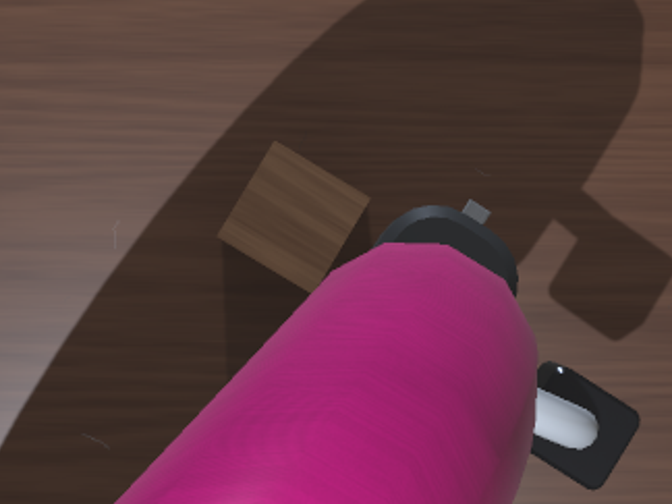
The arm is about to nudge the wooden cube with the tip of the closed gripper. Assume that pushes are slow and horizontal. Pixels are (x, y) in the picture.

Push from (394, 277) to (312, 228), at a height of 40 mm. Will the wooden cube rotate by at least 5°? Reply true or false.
false

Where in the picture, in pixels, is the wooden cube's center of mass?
(294, 219)
